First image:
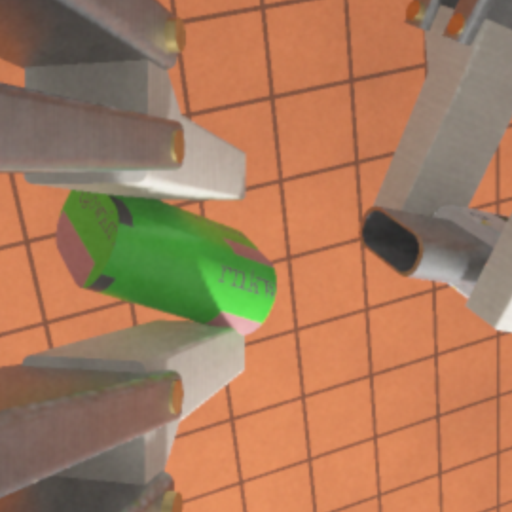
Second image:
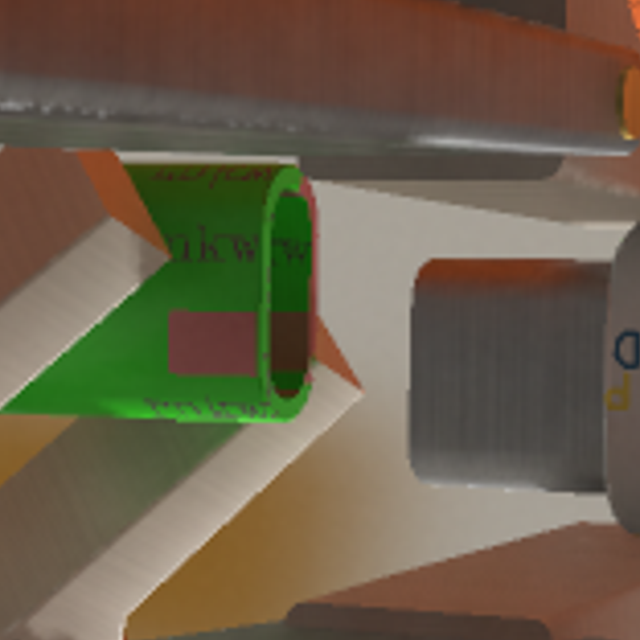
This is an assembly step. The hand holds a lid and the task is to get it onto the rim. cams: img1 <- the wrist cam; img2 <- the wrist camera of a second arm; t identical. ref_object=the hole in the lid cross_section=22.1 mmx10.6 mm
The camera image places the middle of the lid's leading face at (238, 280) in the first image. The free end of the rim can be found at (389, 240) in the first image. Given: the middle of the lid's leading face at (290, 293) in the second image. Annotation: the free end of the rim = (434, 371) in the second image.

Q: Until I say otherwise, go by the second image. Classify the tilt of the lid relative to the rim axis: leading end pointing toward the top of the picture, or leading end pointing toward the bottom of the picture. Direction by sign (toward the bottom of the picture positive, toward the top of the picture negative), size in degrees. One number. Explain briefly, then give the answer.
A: Leading end at (290, 293)
10 mm back along its center line: (200, 291)
If it were straight, that would be at (209, 291)
The difference has a component of 0.1 px toward the bottom of the picture
At about 9.53 px/mm, that's 0.1 / 9.53 = 0.0 mm
Its tail end leans asin(0.0 / 10) = 0° that way
=> 0
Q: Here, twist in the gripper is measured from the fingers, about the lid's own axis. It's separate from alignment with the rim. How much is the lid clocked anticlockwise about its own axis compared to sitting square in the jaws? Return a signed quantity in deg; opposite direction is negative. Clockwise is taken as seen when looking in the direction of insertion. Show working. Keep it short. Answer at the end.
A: Across its leading end, its midline runs from (288, 422) to (293, 163)
Square in the fingers, that would run from (264, 412) to (315, 181)
So it's rolled about 27° clockwise
=> -27
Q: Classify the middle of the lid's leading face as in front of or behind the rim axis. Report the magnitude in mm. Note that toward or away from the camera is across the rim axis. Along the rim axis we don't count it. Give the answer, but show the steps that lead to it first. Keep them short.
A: The second image: leading end at (290, 293), rim at (434, 371)
The first image: leading end at (238, 280), rim at (389, 240)
Let g be the gap along the axis, d the offset away from the second image's camera, and s the offset downward in the second image
s ≈ -7.2 mm
In the second image it looks 15.0 mm out along the axis: 0.88 g - 0.48 d - 0.01 s = 15.0
In the first image it looks 12.6 mm across the axis (down is positive): 0.95 d + 0.32 s = 12.6
Solving: g = 25.5 mm, d = 15.7 mm
=> 15.7 mm behind
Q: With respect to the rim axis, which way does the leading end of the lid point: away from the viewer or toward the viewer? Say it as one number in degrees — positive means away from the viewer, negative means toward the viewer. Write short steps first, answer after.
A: Leading end at (290, 293)
10 mm back along its center line: (200, 291)
If it were straight, that would be at (209, 291)
The difference has a component of 10.5 px toward the viewer
At about 5.76 px/mm, that's 10.5 / 5.76 = 1.8 mm
Its tail end leans asin(1.8 / 10) = 10° that way, so its leading end points away from the viewer
=> 10
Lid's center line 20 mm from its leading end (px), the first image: (153, 251)
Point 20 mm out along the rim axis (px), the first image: (306, 226)
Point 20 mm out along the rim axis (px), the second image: (245, 365)
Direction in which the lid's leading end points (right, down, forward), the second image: [0.98, 0.02, -0.17]
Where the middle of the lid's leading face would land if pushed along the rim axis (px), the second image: (513, 296)
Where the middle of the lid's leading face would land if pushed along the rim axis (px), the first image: (342, 293)
